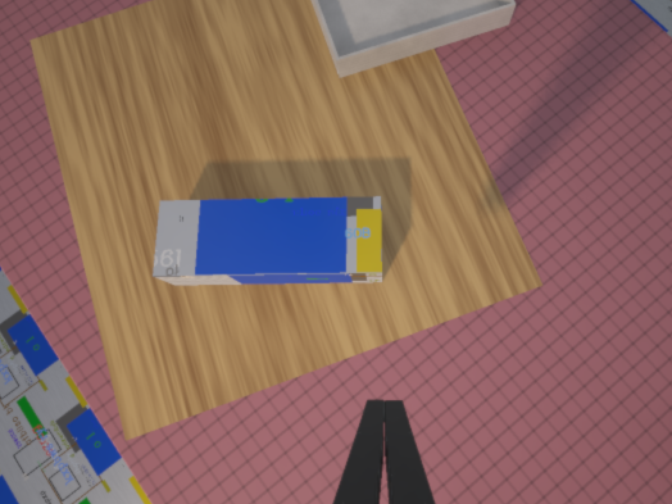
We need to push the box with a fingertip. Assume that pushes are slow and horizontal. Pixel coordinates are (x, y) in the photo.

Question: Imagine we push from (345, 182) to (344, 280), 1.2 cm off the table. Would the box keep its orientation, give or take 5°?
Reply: No
